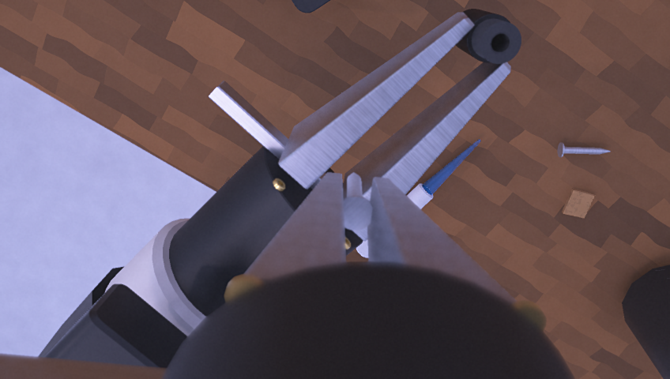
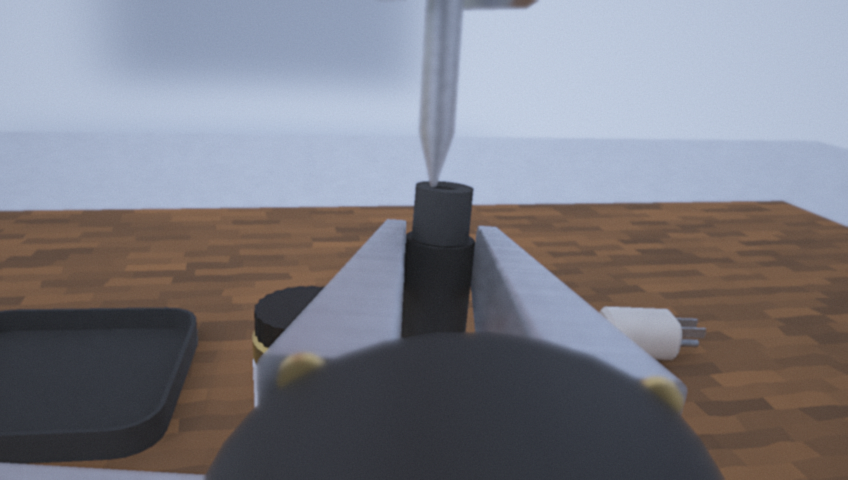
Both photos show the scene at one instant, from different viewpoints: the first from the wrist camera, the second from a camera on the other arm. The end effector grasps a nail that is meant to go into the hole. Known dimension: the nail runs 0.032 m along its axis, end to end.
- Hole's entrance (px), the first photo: [500, 43]
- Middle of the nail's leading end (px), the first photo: [353, 173]
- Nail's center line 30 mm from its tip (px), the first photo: [355, 210]
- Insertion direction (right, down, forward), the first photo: [0.01, -0.39, 0.92]
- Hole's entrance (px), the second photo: [444, 186]
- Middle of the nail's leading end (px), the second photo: [433, 185]
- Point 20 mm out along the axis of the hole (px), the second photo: [452, 95]
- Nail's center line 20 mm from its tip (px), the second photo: [443, 21]
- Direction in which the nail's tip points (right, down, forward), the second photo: [-0.06, 0.96, 0.27]
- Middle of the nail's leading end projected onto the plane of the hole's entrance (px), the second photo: [425, 274]
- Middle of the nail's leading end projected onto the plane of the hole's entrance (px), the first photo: [352, 161]
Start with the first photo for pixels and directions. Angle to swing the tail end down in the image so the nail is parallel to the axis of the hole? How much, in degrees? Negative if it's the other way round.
1
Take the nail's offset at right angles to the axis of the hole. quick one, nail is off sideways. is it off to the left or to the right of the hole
to the left
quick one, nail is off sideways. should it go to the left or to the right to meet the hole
to the right
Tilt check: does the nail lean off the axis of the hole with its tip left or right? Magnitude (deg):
Right, 1 degree
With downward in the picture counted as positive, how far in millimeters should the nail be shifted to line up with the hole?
-40 mm
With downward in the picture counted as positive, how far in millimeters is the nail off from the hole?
+40 mm
